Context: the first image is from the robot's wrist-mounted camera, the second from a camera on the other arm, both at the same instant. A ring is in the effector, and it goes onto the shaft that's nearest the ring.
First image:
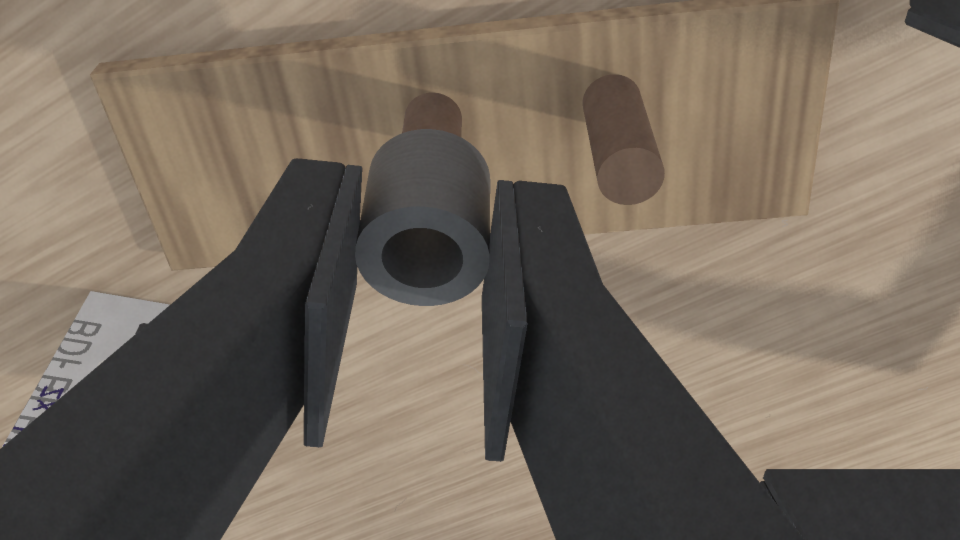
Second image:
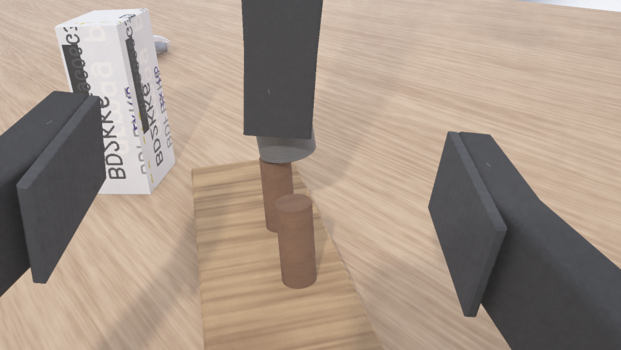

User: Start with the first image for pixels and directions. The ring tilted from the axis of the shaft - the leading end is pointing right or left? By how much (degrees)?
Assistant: 0°

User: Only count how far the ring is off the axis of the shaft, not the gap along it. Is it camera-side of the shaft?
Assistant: Yes.

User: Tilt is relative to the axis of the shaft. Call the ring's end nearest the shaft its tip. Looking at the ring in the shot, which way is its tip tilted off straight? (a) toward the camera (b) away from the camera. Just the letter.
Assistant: a

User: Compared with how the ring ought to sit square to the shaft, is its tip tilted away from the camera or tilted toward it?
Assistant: Toward it

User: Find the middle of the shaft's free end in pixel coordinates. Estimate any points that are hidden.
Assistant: (425, 195)

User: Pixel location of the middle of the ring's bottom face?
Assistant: (429, 178)

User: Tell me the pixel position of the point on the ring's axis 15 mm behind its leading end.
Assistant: (424, 239)

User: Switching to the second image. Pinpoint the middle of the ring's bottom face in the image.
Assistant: (288, 151)

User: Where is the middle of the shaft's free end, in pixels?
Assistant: (274, 157)

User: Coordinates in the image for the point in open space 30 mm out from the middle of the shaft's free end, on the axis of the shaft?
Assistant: (267, 72)

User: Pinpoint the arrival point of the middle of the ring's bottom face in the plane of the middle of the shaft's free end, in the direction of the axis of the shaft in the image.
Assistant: (288, 157)

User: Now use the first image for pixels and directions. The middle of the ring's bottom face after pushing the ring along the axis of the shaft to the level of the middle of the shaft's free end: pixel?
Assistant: (430, 171)

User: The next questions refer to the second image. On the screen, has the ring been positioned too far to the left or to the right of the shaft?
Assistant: It has been positioned too far to the right.

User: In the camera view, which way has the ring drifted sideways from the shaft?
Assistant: To the right

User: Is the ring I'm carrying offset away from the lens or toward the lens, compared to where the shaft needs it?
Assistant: It's offset toward the lens.

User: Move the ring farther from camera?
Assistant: Yes
